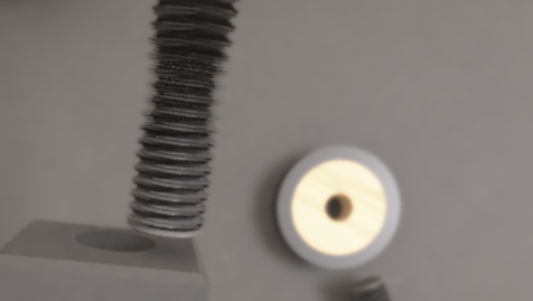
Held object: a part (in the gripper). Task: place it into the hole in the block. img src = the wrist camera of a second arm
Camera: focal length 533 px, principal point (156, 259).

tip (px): (164, 228)
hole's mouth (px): (115, 240)
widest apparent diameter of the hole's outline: 81 px
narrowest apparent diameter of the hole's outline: 20 px
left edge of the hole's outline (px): (75, 236)
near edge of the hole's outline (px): (113, 251)
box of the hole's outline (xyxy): [74, 230, 155, 251]
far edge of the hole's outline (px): (118, 231)
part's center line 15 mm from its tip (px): (178, 127)
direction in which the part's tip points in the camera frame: [-0.13, 0.94, 0.30]
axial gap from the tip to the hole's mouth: 4.1 mm
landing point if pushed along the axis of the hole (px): (161, 253)

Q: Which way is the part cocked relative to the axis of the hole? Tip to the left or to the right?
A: left

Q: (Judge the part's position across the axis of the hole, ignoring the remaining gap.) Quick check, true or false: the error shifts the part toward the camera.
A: True

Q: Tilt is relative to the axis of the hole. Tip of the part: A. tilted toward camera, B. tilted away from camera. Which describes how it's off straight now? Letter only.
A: B
